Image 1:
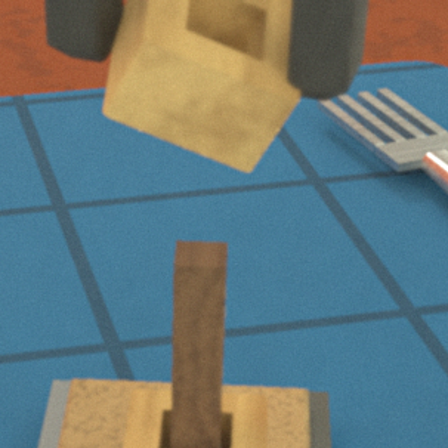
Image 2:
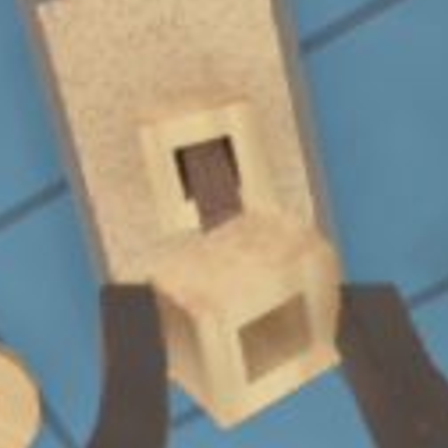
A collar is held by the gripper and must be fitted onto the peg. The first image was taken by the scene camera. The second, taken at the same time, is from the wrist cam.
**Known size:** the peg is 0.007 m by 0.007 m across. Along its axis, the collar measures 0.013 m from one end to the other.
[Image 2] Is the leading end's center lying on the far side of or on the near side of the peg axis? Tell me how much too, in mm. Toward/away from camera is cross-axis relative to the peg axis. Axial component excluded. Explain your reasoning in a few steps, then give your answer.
Image 2: leading end at [219, 288], peg at [226, 234]
Image 1: leading end at [182, 94], peg at [201, 253]
Let g be the gap along the axis, d the offset away from image 2's camera, and s the offset to the right in image 2
s ≈ -2.9 mm
In image 2 it looks 6.8 mm out along the axis: 0.41 g + 0.91 d + 0.02 s = 6.8
In image 1 it looks 20.1 mm out along the axis: 0.88 g - 0.48 d = 20.1
Solving: g = 21.6 mm, d = -2.2 mm
Answer: Near side, 2.2 mm

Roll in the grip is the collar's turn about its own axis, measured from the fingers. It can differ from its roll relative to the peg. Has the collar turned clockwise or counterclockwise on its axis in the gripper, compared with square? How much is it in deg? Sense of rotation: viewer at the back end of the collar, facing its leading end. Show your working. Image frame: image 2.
Across its leading end, its midline runs from [156, 324] to [281, 253]
Square in the fingers, that would run from [155, 307] to [281, 270]
So it's rolled about 16° counterclockwise
Answer: Counterclockwise, 16°

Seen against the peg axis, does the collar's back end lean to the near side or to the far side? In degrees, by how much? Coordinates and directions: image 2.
Far side, 17°

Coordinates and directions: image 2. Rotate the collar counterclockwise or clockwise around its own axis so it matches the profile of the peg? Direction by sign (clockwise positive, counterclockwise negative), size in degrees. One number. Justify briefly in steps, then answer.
Across its leading end, its midline runs from [156, 324] to [281, 253]
Matched to the peg, that would run from [156, 321] to [281, 255]
So it's rolled about 2° counterclockwise
Answer: 2

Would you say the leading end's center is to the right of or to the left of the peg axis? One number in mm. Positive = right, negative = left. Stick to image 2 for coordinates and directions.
-2.9

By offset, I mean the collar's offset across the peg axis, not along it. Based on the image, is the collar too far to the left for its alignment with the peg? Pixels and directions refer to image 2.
Yes

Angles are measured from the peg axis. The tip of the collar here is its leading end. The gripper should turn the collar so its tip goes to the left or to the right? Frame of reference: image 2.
So the tip goes to the right.
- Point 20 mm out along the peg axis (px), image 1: [204, 114]
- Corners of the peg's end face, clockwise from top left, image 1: [176, 240], [227, 242], [226, 267], [173, 265]
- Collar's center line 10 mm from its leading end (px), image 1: [217, 36]
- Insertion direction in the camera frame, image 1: [0.01, 0.84, 0.54]
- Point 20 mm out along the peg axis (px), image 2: [243, 292]
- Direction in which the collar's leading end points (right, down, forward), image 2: [-0.43, -0.46, 0.77]
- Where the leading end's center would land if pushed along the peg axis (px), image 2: [204, 226]
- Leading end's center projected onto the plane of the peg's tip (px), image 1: [179, 245]
